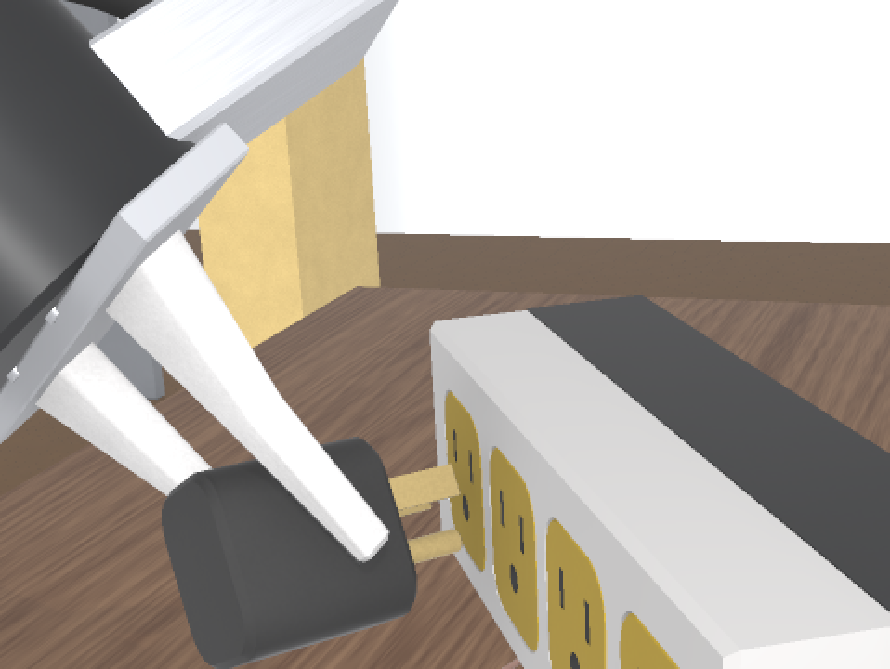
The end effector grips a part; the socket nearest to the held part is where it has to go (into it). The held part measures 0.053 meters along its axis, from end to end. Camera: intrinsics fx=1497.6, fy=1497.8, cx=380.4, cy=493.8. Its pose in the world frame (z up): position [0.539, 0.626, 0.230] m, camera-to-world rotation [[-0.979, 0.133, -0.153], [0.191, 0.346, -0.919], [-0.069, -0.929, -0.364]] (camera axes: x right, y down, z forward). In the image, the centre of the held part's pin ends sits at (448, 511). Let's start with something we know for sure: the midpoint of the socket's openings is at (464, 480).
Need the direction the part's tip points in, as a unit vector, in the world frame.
[-0.94, -0.33, -0.03]
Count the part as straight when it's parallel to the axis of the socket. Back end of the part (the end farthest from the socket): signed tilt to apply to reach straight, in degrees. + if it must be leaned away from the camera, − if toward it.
18°
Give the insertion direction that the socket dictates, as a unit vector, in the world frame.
[-1.00, 0.00, 0.00]
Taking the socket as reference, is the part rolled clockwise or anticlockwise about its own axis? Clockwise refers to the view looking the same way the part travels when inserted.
anticlockwise
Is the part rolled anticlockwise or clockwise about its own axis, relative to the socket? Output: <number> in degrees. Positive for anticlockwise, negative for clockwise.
30
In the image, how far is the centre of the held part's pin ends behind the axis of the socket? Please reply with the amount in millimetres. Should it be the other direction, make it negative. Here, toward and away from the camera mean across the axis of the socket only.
2.2
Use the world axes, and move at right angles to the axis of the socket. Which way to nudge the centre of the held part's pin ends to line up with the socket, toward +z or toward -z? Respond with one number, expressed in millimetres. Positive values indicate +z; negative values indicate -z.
6.1
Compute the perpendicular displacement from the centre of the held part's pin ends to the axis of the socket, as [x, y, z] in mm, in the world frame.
[0.0, -0.1, 6.1]
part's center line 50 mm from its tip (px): (217, 571)
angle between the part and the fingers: 59°
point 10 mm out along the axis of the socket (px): (414, 487)
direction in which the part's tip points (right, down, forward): [0.86, -0.21, 0.46]
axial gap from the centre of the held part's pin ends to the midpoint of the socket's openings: 3.5 mm
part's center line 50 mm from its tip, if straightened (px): (196, 546)
